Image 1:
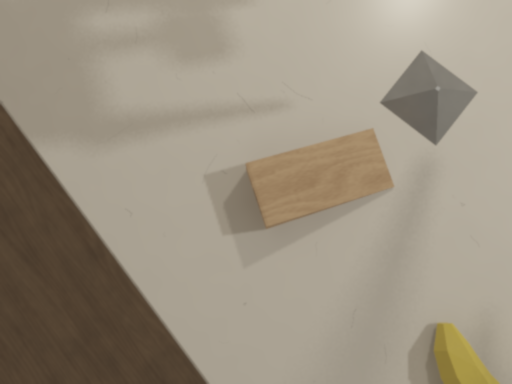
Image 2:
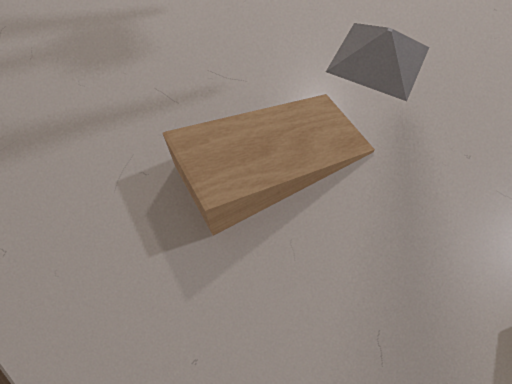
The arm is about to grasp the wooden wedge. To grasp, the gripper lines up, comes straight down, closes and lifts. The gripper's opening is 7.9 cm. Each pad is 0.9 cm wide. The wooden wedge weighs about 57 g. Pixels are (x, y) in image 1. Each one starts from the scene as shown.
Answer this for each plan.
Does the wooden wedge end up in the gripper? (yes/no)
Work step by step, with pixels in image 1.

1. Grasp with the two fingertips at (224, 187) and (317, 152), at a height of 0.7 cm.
Way in: a finger hits the wooden wedge at (317, 145).
Answer: no

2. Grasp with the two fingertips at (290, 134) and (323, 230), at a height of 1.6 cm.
Way in: clear.
The fingers overlap it by 0.7 cm from their tips.
Width at the pads: 4.9 cm
Once gripped, the pads press on it head-on.
Weight: about 57 g
Center of mass: (303, 182), 0.2 cm horizontally from the middle of where it's gripped
The pads can hold that.
Answer: yes
